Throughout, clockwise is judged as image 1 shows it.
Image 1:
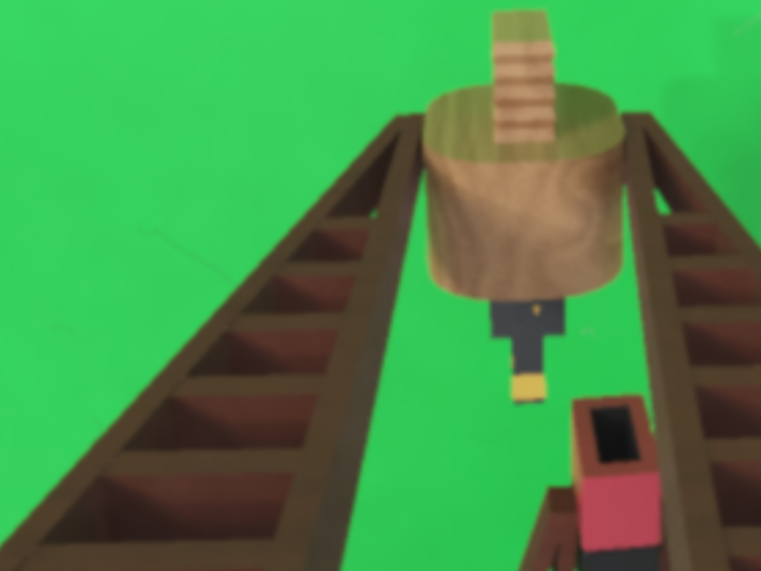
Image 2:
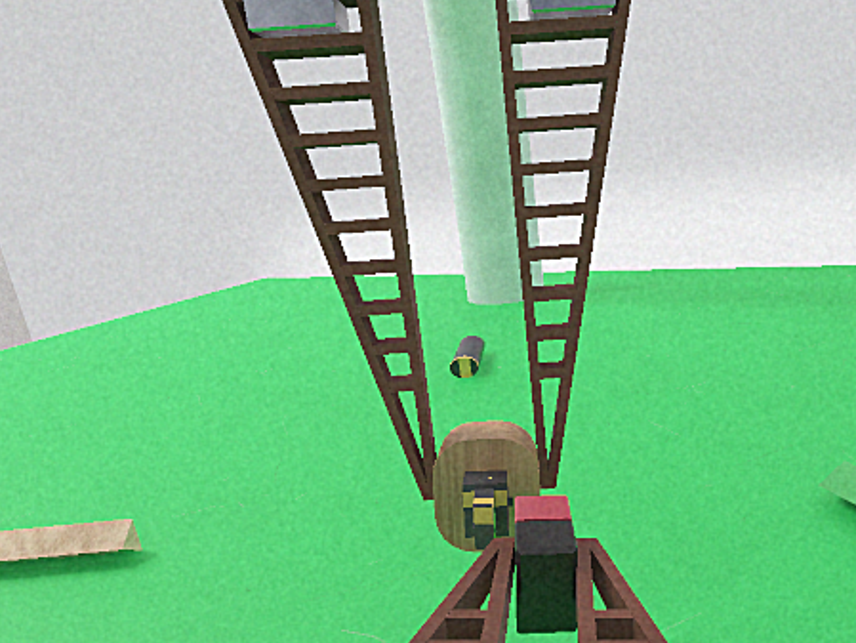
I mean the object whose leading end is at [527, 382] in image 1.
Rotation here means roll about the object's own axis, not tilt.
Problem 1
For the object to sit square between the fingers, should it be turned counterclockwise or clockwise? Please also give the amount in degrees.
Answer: clockwise, 3 degrees

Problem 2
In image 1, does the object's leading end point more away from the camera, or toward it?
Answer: away

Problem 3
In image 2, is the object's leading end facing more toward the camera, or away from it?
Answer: toward
